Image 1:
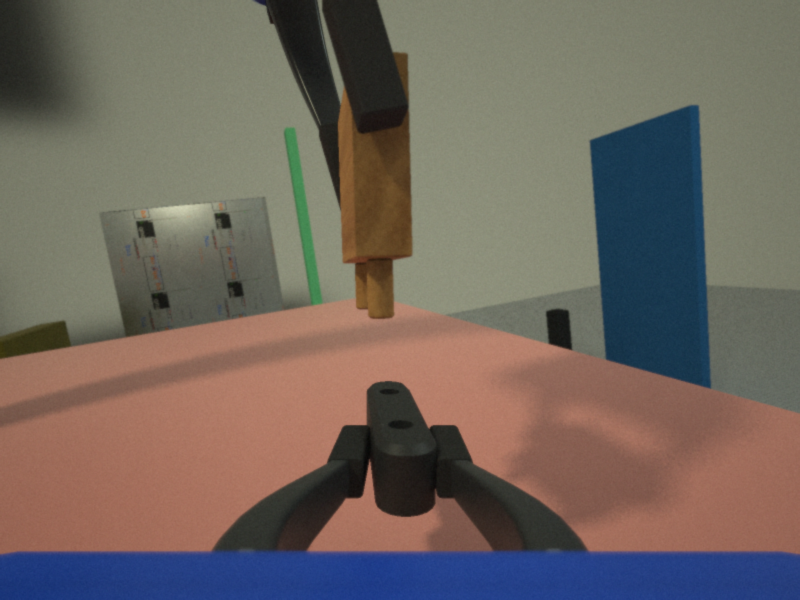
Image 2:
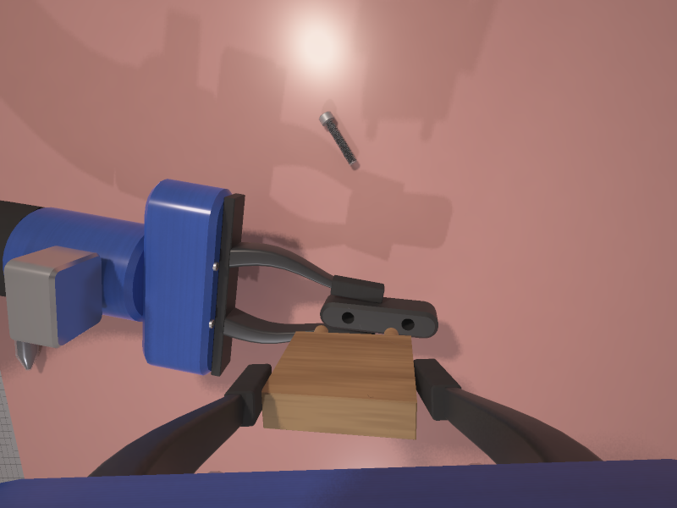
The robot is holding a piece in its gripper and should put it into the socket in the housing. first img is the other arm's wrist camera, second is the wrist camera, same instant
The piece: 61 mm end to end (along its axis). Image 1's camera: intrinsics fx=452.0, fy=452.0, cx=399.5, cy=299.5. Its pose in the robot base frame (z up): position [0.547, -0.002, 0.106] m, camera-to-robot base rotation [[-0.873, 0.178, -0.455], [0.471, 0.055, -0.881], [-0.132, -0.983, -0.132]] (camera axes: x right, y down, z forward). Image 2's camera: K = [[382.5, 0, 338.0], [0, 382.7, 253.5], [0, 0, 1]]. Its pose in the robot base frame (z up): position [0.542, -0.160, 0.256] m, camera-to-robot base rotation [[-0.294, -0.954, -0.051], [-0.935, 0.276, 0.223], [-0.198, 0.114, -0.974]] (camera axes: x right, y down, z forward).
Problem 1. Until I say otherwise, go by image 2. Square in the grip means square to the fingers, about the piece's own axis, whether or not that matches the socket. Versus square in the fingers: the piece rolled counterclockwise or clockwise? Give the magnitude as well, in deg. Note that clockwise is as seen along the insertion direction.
Clockwise, 0.3 deg
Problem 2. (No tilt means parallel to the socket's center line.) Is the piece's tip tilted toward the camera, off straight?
No.
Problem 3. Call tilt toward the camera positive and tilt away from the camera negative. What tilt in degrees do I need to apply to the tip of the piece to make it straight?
+2.0°
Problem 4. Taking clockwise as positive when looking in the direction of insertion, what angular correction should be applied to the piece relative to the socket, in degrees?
4.1°
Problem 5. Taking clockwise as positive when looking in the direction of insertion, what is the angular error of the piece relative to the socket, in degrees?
-4.1°
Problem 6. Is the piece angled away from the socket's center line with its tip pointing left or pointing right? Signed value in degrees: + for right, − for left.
-1.2
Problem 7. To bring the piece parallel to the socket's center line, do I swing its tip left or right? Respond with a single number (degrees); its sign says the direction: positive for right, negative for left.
1.2
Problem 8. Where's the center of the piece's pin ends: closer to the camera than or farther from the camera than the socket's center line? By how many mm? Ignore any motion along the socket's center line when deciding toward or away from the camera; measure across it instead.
Closer, 6 mm
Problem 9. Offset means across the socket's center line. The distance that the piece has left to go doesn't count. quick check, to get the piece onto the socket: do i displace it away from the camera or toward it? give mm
away from the camera, 6 mm
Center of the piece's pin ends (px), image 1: (372, 312)
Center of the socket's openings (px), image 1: (394, 406)
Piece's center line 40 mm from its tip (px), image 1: (368, 169)
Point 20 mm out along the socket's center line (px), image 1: (394, 341)
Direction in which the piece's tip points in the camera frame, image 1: [0.03, 1.00, 0.06]
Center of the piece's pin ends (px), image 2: (356, 332)
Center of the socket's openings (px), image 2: (377, 321)
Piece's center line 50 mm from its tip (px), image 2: (341, 396)
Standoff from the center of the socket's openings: 30 mm
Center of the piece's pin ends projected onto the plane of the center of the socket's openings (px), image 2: (362, 307)
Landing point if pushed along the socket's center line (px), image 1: (372, 415)
